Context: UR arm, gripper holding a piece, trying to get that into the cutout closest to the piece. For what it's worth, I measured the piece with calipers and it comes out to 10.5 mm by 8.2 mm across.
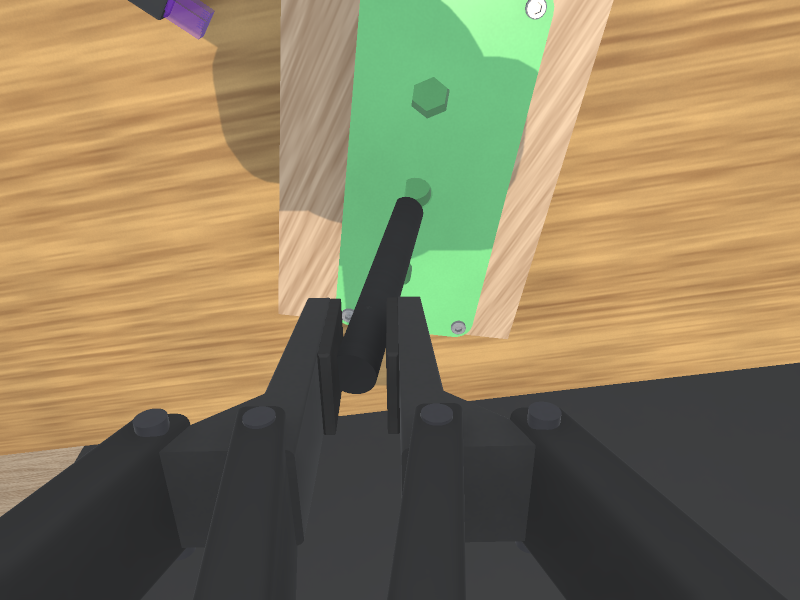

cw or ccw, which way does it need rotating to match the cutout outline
cw

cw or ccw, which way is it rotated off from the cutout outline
ccw

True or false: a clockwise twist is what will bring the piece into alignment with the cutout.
True

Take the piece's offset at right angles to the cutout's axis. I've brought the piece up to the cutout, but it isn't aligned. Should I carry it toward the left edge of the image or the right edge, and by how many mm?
The right edge, 2.8 mm

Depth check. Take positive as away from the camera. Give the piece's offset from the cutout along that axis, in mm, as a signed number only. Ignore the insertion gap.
-0.9

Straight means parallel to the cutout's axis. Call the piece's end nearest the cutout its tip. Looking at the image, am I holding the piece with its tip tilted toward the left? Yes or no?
No

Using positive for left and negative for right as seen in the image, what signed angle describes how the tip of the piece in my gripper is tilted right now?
-8°
